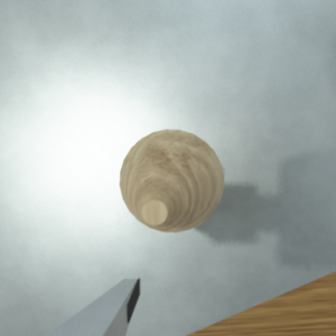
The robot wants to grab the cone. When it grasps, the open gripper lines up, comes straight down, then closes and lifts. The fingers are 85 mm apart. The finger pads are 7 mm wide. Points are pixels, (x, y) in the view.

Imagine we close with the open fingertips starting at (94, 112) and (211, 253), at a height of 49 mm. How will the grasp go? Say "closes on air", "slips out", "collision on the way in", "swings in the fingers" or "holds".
holds
